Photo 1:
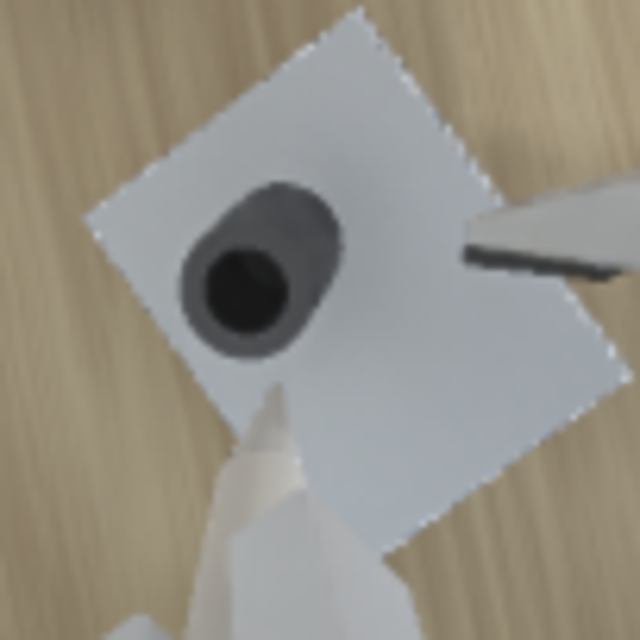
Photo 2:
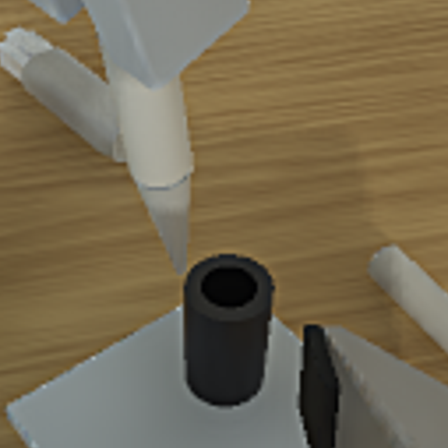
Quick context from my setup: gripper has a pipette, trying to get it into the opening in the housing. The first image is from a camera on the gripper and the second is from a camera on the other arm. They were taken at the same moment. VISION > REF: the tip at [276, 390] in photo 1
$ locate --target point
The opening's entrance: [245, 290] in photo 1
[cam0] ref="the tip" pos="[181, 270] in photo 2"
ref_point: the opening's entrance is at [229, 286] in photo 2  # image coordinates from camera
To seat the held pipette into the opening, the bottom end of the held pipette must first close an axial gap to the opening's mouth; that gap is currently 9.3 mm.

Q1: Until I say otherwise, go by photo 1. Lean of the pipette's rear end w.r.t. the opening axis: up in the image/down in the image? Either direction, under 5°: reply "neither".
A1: down
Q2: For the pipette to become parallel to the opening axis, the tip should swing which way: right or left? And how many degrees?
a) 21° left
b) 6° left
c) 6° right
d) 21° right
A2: c
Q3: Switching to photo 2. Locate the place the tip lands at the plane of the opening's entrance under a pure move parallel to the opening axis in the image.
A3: [181, 309]
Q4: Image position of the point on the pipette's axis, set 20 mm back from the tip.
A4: [164, 185]
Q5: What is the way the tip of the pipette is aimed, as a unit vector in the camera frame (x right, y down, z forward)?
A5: [0.11, 0.56, 0.82]
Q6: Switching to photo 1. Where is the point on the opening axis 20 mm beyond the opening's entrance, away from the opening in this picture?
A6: [209, 336]
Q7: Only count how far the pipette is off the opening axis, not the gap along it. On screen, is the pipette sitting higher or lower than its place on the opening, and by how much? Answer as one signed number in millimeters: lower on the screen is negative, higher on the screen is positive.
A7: -8 mm
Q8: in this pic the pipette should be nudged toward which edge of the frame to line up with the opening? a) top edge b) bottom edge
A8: a
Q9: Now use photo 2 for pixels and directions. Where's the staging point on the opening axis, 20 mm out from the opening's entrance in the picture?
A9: [234, 199]
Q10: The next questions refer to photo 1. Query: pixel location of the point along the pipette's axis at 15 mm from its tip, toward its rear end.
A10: [267, 450]
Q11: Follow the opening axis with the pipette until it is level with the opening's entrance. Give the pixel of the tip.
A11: [290, 366]
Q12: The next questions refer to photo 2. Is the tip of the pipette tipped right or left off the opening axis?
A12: right
